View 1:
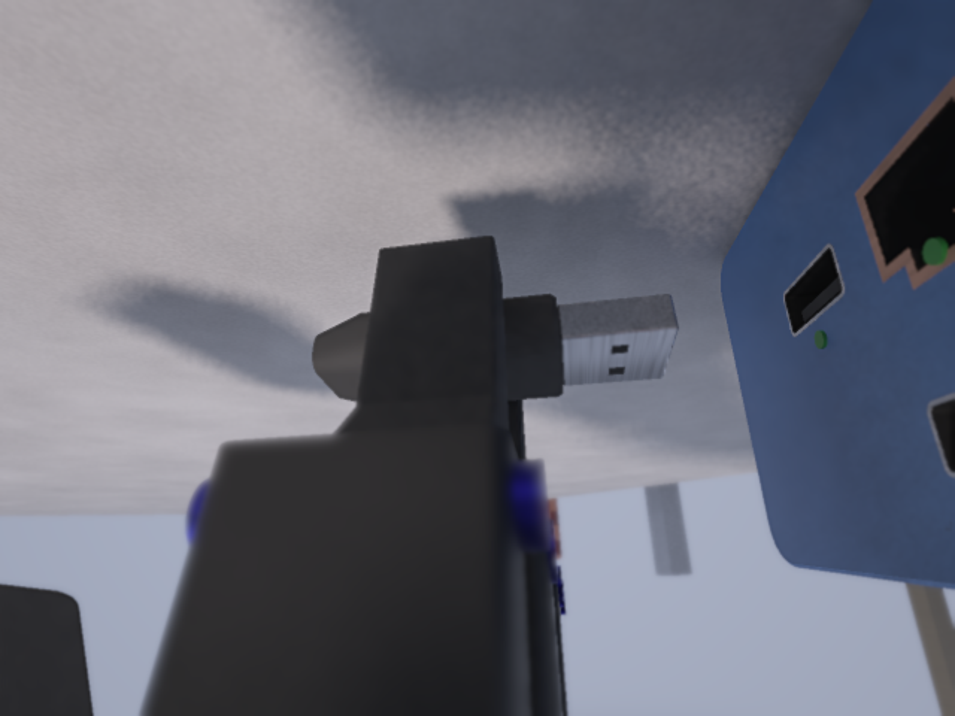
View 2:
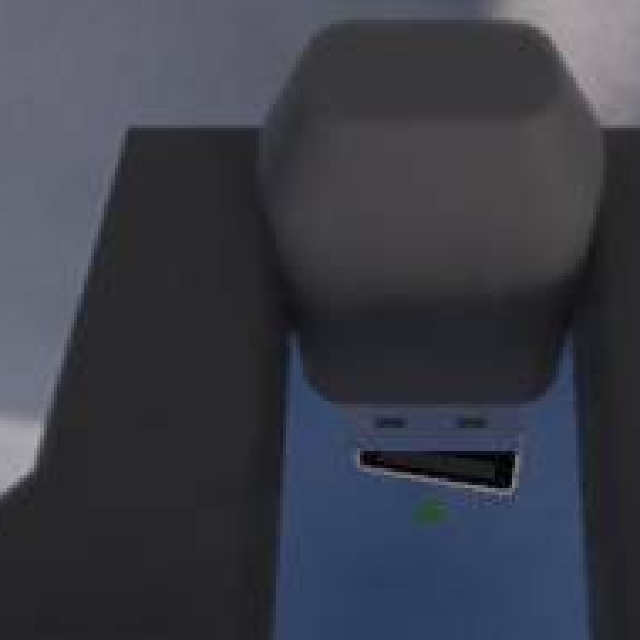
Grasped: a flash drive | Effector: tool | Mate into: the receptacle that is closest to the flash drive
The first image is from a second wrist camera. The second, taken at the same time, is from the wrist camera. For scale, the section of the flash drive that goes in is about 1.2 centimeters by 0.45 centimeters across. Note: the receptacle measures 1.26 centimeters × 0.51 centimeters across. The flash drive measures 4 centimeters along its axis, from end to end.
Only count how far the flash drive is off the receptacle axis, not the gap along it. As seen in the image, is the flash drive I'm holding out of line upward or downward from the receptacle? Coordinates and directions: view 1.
downward
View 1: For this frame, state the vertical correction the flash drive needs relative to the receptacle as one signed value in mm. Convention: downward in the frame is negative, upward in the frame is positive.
+3.5 mm
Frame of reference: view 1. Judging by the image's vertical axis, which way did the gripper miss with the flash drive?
Down
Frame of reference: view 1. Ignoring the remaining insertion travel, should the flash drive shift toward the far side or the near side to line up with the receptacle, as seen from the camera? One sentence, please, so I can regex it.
It should shift toward the far side.
